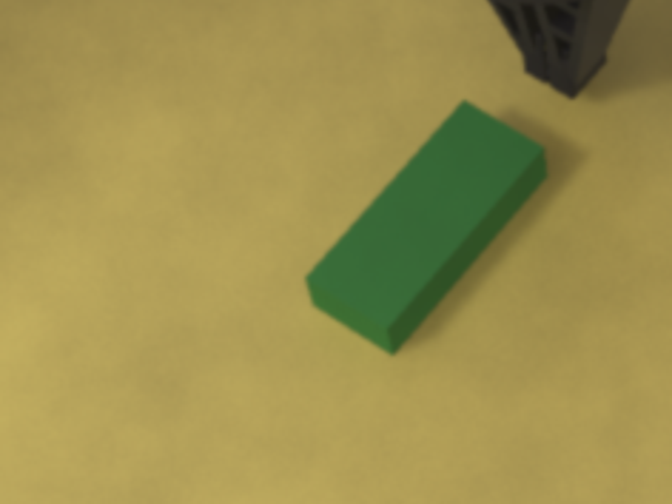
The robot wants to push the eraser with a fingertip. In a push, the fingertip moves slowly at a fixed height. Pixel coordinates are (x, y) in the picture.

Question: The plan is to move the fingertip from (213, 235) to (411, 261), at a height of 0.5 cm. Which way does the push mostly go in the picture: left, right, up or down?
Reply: right

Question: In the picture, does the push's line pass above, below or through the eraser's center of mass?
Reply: Below it

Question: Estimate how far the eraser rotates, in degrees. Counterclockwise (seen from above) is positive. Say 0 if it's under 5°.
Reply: 32
